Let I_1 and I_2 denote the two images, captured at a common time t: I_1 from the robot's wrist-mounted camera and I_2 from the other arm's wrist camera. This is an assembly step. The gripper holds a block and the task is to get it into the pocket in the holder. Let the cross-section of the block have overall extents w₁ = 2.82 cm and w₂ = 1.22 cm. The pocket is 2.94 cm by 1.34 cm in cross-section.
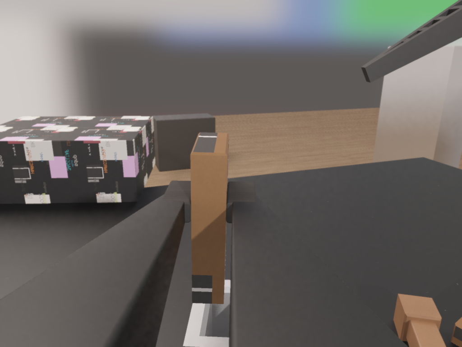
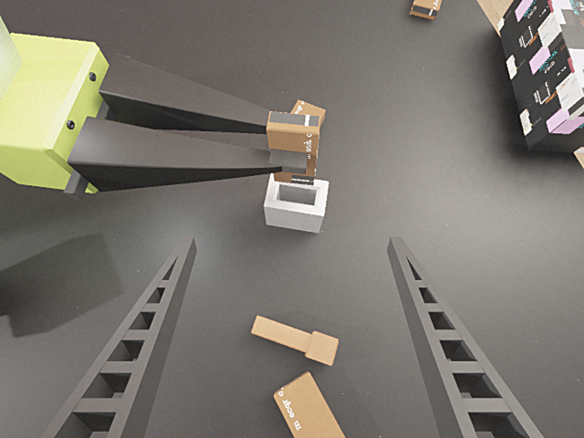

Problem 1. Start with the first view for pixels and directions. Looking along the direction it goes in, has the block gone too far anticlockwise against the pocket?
Yes
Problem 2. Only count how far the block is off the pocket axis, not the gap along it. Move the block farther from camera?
Yes
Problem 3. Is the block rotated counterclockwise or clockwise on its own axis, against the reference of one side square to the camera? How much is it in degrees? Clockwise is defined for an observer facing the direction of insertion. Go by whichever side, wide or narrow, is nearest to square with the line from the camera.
Clockwise, 3.4°
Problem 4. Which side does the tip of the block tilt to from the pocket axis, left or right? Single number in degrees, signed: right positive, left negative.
-1.0
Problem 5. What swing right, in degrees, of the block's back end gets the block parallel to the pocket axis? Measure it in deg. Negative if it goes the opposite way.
-1.0
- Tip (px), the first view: (210, 282)
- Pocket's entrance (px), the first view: (223, 309)
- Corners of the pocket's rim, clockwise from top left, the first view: (211, 288), (239, 289), (237, 334), (204, 332)
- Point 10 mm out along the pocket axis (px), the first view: (223, 290)
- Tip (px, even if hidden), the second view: (295, 176)
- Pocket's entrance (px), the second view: (296, 193)
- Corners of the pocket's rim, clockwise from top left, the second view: (279, 182), (317, 188), (314, 204), (275, 198)
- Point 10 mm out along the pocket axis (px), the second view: (297, 187)
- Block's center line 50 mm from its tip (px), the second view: (294, 134)
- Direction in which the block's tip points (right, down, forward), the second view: [0.02, 0.36, 0.93]
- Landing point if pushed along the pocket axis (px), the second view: (294, 186)
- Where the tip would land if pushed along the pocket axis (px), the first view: (210, 313)
